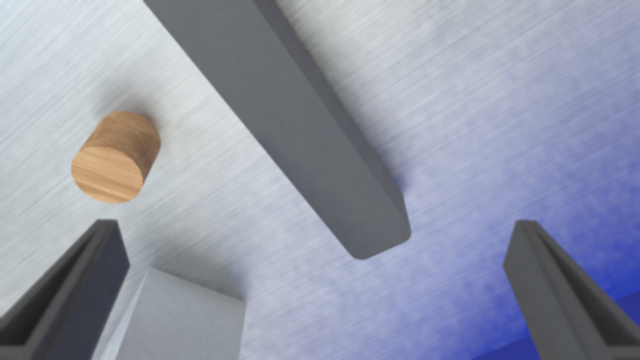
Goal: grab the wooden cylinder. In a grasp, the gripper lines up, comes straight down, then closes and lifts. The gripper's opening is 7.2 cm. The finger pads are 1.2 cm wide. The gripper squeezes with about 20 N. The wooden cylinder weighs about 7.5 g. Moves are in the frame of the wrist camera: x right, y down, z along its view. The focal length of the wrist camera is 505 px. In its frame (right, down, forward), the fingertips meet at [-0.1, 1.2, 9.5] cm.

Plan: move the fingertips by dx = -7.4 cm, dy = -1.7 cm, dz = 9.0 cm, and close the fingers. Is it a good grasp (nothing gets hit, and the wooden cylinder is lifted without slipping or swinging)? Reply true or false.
true

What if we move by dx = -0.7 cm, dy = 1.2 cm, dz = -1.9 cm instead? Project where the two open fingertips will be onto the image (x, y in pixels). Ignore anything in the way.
[32, 340] and [510, 340]

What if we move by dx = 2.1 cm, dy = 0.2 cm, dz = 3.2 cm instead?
[256, 236] and [542, 237]

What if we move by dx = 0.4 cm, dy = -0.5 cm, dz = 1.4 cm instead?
[167, 209] and [502, 210]

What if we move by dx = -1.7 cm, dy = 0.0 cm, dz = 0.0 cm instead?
[32, 243] and [417, 243]

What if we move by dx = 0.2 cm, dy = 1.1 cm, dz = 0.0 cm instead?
[135, 299] and [519, 300]
